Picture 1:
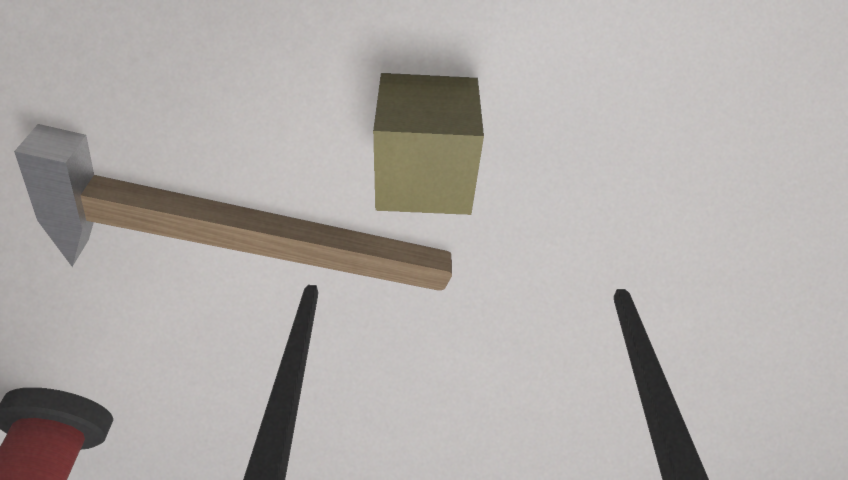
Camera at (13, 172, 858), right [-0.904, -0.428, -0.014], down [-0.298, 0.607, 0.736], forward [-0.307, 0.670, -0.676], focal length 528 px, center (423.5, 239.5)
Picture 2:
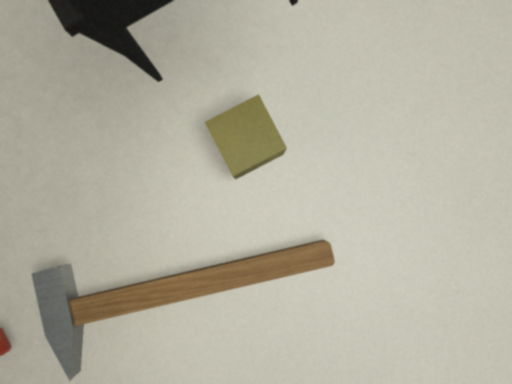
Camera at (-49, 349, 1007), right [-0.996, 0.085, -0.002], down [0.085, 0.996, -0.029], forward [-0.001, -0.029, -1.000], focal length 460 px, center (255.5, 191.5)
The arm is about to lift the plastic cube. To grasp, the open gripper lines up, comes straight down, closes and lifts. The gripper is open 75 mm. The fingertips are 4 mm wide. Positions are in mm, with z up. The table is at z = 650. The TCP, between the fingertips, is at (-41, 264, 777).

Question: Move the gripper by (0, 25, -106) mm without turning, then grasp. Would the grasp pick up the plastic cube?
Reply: Yes

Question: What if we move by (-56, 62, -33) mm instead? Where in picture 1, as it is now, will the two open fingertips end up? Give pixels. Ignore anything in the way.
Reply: (418, 344) and (603, 347)

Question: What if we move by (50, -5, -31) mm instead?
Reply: (156, 128) and (447, 132)
